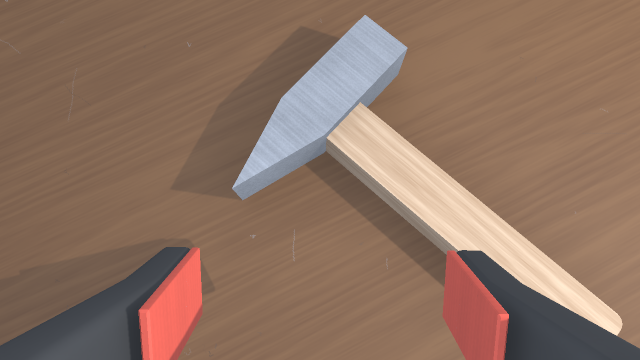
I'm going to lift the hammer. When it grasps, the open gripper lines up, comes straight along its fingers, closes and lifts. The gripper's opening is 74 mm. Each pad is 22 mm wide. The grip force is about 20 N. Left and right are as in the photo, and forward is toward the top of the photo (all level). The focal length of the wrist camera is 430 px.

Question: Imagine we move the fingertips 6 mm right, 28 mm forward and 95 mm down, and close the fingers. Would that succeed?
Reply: No.

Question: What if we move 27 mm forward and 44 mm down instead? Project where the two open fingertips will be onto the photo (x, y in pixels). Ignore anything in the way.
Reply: (233, 215) and (410, 217)

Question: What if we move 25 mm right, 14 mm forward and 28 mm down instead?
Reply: (290, 242) and (487, 244)
